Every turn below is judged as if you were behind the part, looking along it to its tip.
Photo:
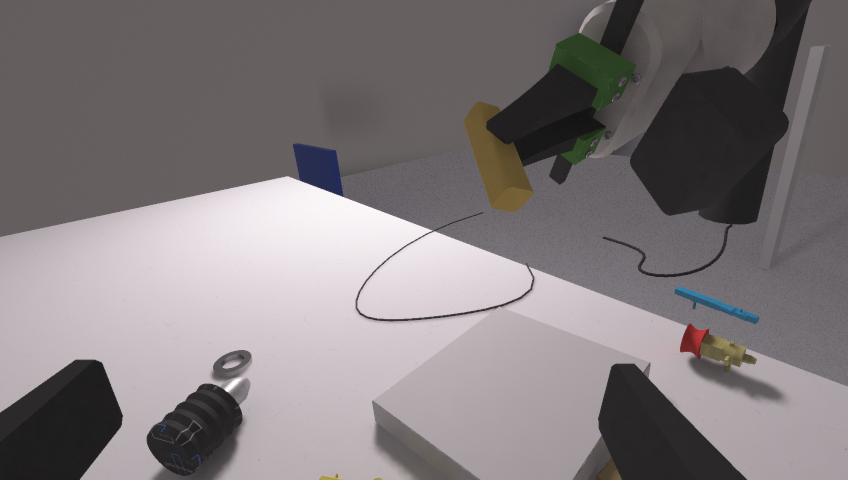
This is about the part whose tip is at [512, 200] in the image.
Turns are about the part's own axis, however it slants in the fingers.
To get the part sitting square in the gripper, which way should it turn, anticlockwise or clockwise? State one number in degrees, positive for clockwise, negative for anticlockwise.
25
